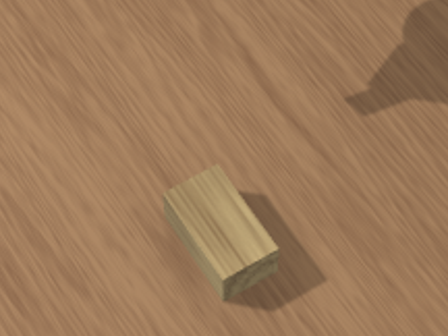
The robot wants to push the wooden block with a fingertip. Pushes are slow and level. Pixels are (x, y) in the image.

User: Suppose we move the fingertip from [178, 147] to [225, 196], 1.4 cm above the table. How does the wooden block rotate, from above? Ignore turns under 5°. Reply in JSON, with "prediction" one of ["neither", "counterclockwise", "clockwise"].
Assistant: {"prediction": "clockwise"}
